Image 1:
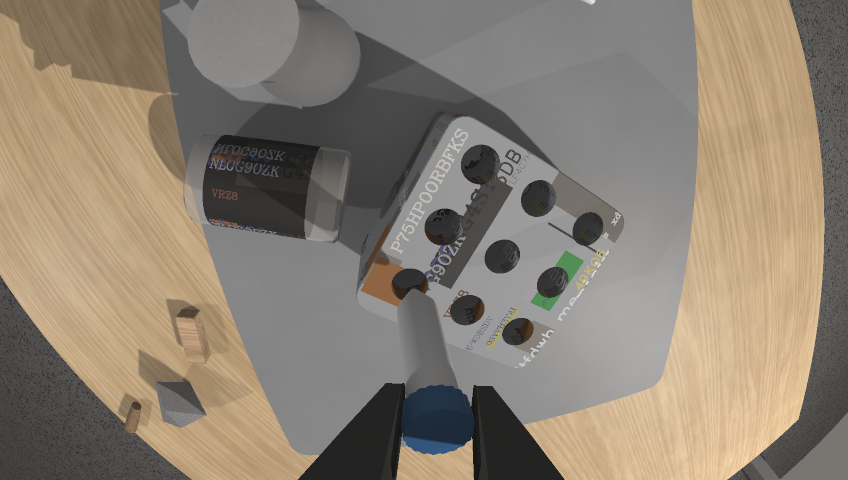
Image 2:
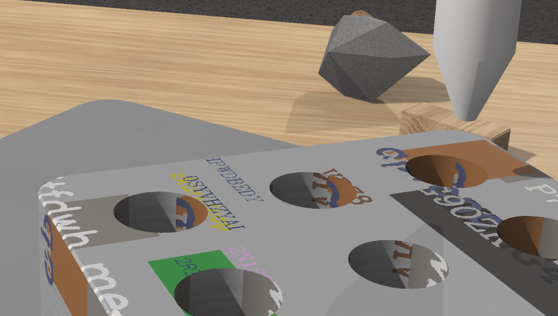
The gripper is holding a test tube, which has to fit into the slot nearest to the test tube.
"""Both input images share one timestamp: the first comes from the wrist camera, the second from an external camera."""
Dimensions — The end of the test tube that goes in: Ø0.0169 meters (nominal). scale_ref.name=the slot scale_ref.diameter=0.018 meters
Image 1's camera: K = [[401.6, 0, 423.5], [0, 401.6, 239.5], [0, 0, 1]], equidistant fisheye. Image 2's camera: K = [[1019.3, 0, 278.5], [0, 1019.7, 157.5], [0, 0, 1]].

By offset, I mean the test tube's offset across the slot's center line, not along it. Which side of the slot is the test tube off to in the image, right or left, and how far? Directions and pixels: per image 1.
Right, 1.3 mm
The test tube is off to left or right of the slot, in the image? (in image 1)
Right
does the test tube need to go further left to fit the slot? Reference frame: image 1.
yes
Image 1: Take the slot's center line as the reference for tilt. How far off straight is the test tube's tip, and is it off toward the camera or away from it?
2°, toward the camera
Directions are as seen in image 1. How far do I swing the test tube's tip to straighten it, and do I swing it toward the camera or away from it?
2°, away from the camera
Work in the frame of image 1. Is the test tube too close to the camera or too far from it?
Too close
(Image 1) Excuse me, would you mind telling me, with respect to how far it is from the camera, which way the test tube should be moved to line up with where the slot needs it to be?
Farther from the camera
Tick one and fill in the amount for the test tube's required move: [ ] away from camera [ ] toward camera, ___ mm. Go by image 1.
Away from camera, 3.1 mm
